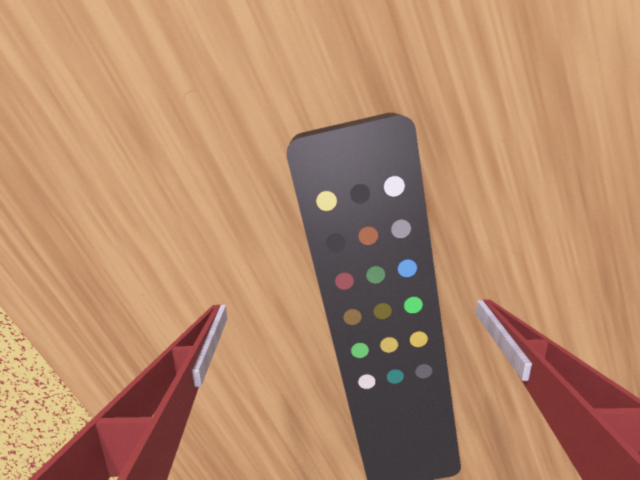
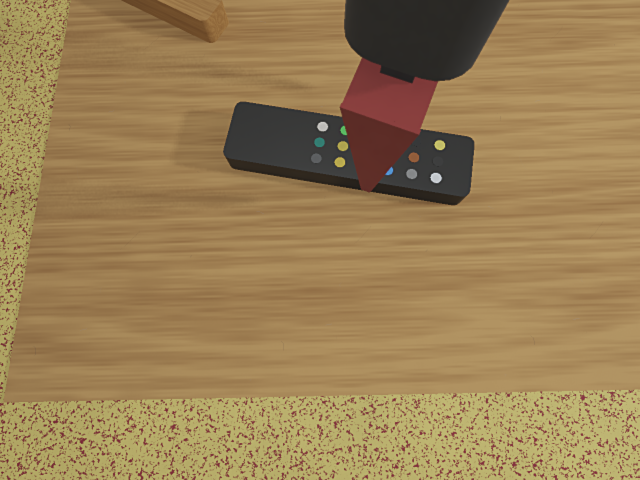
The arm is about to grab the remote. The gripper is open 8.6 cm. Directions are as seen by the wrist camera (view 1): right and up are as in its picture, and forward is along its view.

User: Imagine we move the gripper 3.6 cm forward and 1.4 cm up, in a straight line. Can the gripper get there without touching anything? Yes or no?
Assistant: No

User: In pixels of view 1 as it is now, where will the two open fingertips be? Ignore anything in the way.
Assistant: [245, 265] and [443, 261]

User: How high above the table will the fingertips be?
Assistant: -0.6 cm
